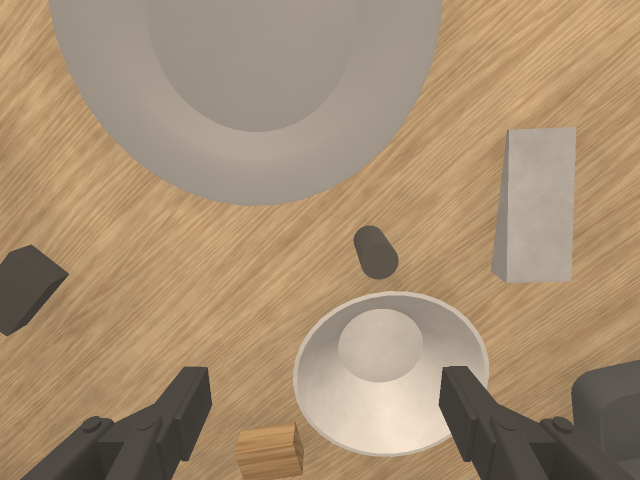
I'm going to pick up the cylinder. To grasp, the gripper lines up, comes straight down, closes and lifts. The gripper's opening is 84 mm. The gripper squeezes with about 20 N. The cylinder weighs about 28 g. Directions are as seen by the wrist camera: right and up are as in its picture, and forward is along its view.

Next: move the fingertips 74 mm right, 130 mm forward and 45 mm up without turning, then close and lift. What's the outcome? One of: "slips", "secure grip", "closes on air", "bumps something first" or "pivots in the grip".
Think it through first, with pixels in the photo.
Open fingertips: (364, 251) and (475, 250)
Their height above the table: 35 mm
Way in: a finger hits the cylinder at (367, 270).
Answer: bumps something first

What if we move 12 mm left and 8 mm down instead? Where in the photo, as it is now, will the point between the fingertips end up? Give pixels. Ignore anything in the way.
(291, 406)

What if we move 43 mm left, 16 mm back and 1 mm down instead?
(187, 411)

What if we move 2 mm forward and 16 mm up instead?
(324, 339)

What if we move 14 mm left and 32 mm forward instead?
(292, 355)
